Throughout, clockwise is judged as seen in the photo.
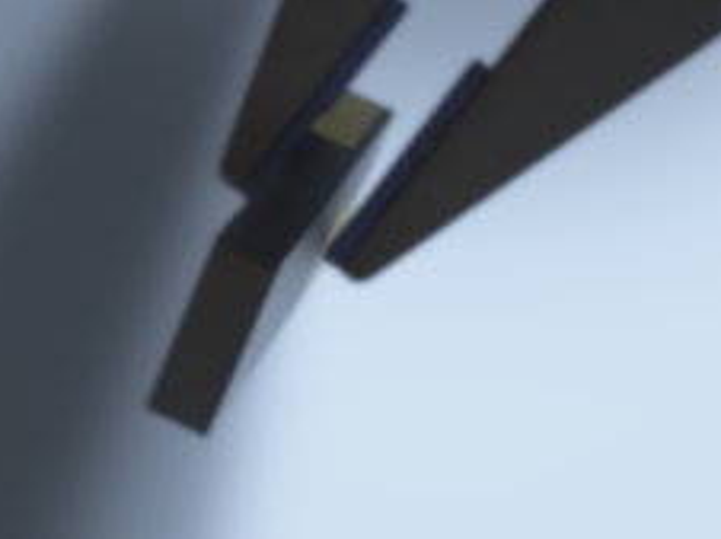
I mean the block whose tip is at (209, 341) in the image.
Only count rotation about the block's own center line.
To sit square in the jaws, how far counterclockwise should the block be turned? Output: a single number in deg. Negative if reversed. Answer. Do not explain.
-14
